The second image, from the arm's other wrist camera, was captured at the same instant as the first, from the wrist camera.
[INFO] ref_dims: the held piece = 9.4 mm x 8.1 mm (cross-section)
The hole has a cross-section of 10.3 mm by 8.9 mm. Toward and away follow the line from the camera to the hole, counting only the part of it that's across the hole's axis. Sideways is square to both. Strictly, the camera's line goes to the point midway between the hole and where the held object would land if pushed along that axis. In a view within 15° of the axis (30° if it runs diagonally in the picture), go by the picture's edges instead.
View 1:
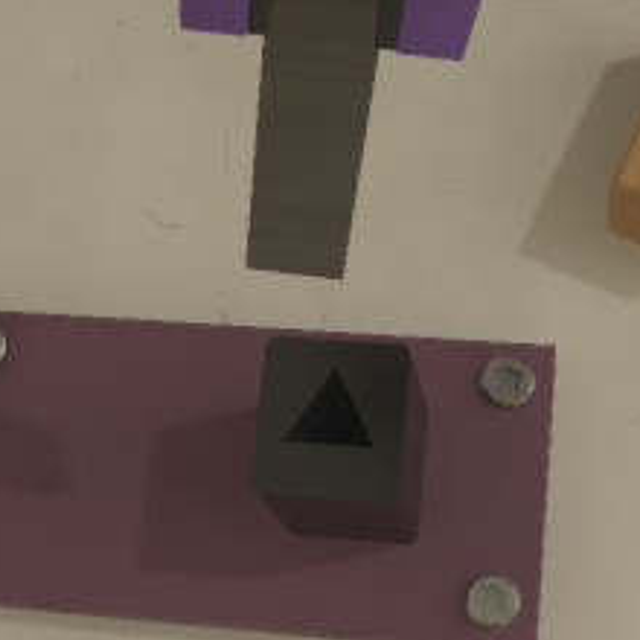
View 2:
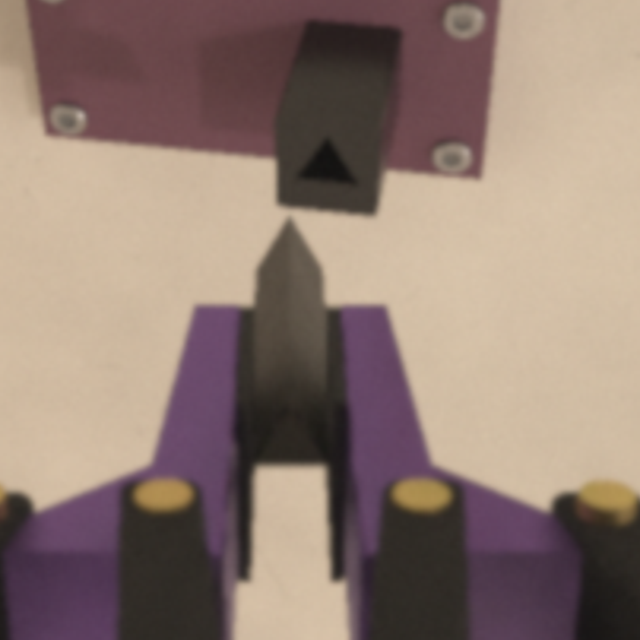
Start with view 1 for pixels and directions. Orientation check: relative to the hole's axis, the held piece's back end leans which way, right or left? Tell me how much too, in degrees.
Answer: 17.8° right

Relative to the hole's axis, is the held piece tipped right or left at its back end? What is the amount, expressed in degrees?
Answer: 17.8° right

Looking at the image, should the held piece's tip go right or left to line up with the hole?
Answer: Left

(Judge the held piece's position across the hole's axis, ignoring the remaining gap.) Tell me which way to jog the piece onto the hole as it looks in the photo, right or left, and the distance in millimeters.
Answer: Left, 4.3 millimeters

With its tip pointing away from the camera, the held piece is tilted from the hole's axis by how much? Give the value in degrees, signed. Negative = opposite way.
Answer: -10.6

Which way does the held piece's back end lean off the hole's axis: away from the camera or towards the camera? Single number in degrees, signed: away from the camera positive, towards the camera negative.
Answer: +10.6

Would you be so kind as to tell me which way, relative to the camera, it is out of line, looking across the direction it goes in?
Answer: Away from the camera

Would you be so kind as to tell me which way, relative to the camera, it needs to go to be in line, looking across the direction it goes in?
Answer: Toward the camera

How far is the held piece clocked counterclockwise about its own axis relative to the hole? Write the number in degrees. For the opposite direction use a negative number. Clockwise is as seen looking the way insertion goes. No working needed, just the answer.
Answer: +1.1
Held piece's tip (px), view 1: (296, 253)
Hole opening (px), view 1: (330, 418)
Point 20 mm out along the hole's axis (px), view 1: (306, 373)
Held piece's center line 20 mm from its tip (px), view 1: (312, 121)
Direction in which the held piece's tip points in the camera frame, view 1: [-0.04, 0.56, 0.83]
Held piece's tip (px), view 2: (289, 250)
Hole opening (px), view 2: (327, 166)
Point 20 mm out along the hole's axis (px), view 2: (305, 248)
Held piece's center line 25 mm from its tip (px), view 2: (290, 328)
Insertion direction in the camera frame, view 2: [0.18, -0.68, 0.71]
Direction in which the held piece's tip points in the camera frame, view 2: [0.00, -0.43, 0.90]
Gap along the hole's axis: 0.0312 m
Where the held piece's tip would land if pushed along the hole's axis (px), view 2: (325, 119)
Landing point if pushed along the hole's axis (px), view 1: (335, 340)

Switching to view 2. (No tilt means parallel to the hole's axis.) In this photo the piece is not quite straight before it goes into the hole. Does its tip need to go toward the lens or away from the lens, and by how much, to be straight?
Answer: Toward the lens, 19.7°

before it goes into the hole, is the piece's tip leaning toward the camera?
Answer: no
